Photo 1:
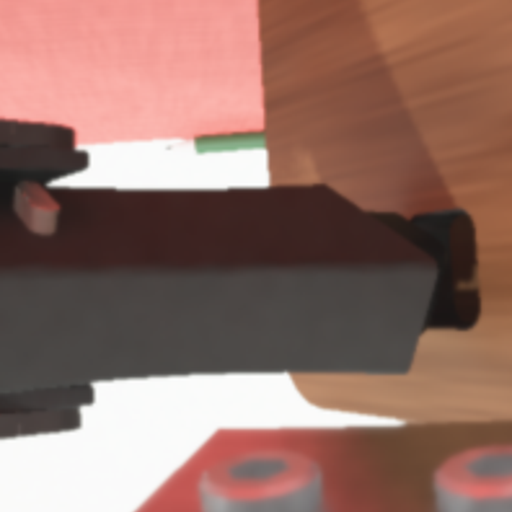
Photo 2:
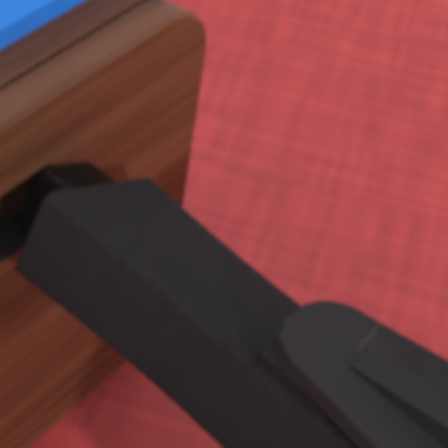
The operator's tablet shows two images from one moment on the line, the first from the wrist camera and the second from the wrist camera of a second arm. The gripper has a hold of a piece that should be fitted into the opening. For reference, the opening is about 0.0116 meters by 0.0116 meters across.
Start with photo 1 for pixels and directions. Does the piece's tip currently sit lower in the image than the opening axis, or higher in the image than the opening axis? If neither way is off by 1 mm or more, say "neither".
neither
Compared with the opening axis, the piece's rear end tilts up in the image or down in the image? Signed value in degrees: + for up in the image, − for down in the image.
3
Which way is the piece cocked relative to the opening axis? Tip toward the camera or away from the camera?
Away
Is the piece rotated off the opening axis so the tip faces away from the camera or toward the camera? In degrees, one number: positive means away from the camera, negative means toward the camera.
4
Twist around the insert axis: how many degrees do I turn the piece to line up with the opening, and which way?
27°, counterclockwise
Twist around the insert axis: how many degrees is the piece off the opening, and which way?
27°, clockwise
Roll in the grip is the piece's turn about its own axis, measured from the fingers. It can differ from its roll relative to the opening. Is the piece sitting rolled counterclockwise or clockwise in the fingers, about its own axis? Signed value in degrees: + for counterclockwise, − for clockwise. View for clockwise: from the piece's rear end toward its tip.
-27
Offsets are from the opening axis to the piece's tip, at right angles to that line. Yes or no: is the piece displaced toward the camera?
No
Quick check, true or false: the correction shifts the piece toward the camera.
True
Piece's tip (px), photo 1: (409, 274)
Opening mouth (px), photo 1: (441, 270)
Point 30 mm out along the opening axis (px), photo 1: (167, 290)
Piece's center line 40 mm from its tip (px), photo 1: (46, 278)
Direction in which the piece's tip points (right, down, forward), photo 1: [0.79, -0.02, 0.61]
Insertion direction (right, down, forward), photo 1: [0.83, -0.07, 0.55]
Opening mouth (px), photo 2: (24, 214)
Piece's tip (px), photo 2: (54, 197)
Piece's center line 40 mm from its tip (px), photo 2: (284, 389)
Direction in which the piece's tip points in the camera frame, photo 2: [-0.65, -0.60, 0.46]
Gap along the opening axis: 0.7 mm
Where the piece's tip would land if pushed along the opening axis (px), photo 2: (51, 194)
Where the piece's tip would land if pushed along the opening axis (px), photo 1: (414, 273)
